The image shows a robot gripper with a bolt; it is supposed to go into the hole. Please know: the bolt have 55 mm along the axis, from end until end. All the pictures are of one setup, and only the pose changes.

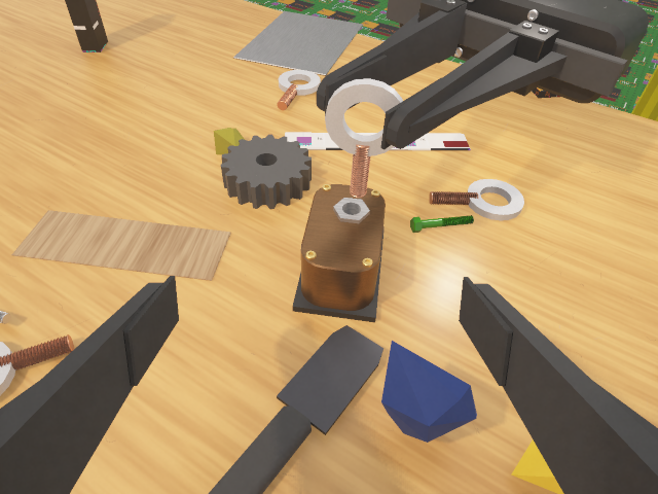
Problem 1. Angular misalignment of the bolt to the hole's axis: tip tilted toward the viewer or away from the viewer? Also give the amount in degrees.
0 degrees

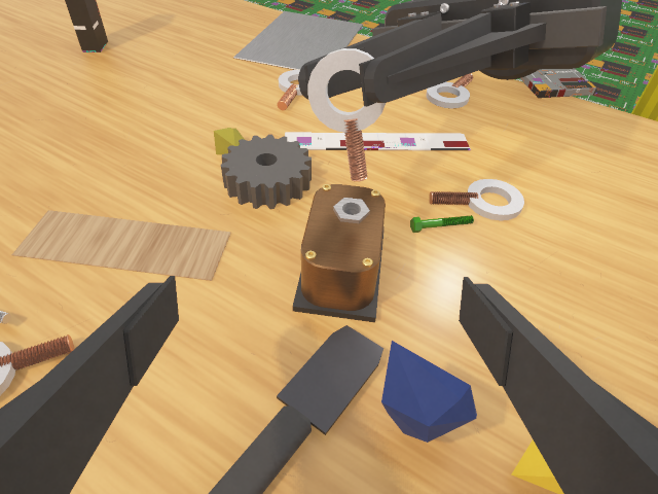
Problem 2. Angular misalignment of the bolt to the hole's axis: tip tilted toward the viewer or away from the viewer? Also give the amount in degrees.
Toward, 16 degrees

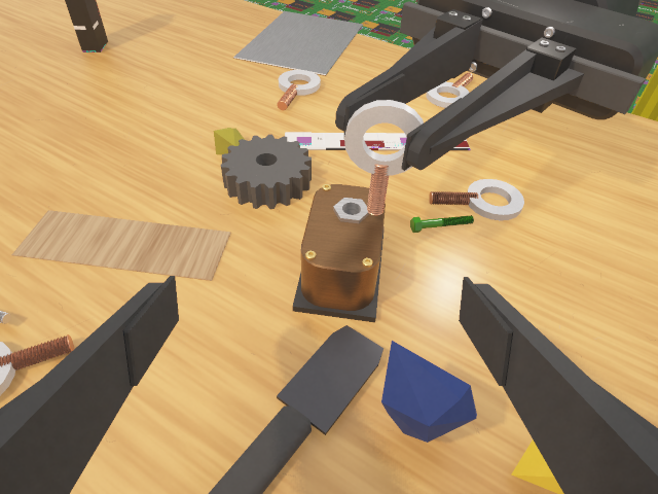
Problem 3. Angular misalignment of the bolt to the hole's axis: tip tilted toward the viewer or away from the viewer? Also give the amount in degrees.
0 degrees

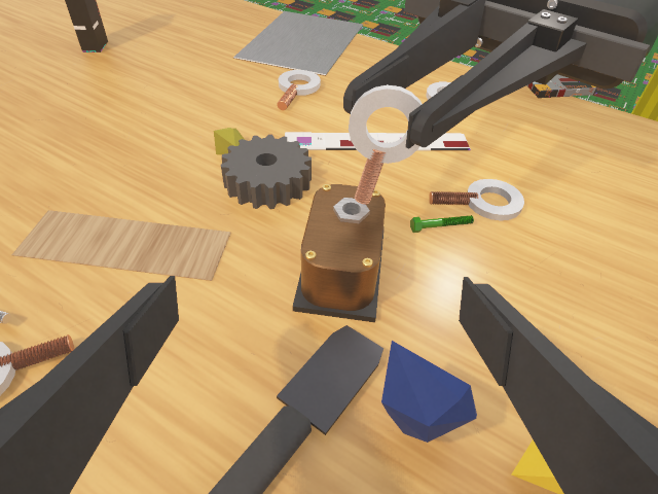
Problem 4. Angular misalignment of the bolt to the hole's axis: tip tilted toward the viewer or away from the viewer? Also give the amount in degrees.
Toward, 8 degrees

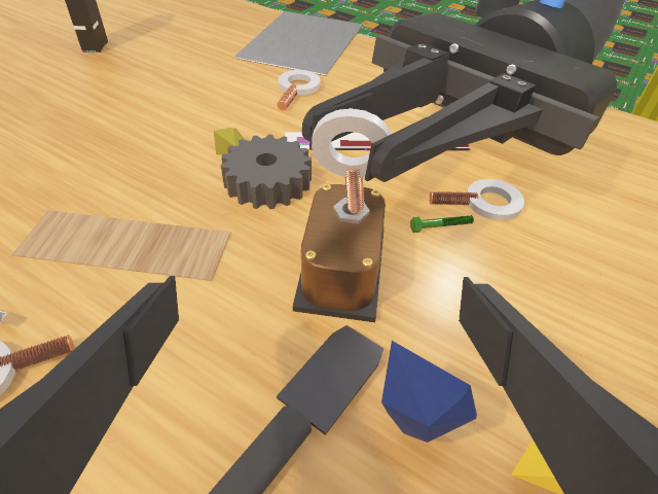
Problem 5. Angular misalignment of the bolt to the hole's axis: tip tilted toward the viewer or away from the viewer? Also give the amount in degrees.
Away, 8 degrees

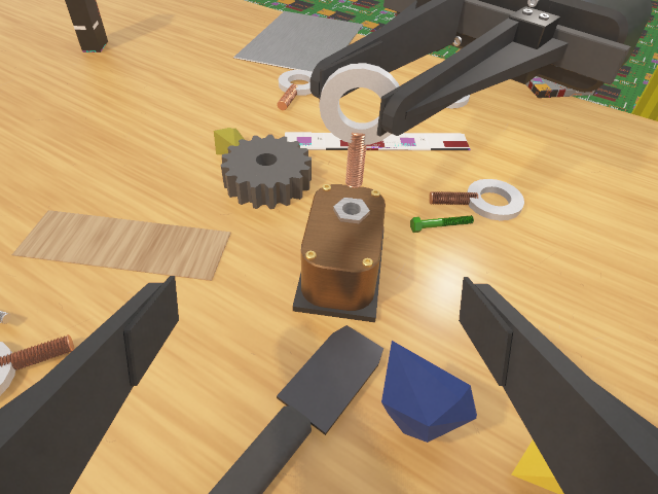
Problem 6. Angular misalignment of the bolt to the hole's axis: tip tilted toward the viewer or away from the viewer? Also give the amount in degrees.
0 degrees

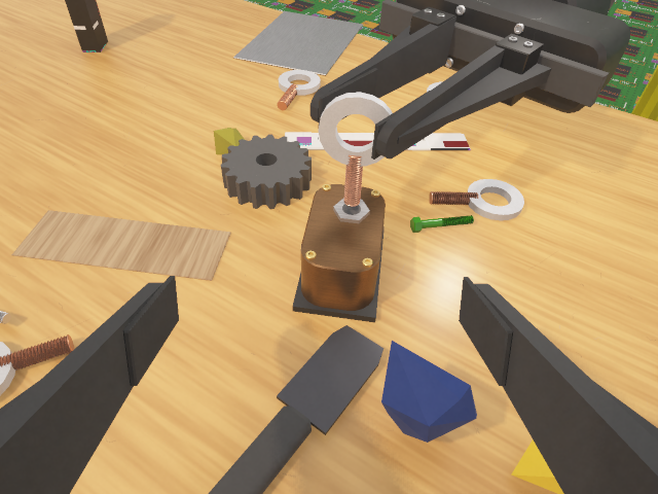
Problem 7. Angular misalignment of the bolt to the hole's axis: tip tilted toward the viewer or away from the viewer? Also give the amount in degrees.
Toward, 2 degrees

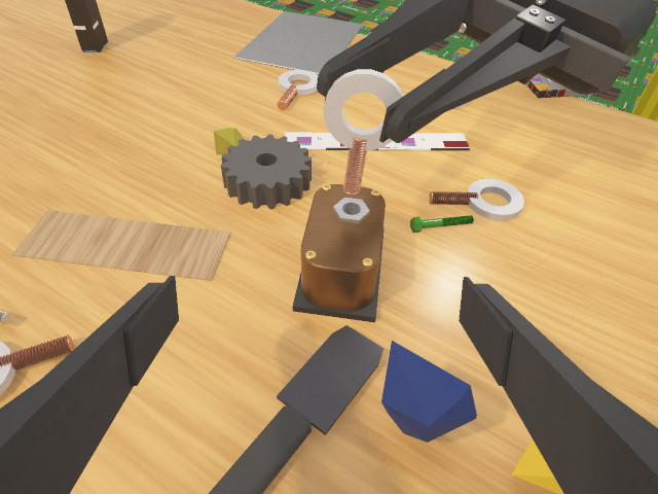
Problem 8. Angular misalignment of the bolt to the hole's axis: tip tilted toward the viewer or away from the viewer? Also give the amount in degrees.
Toward, 5 degrees
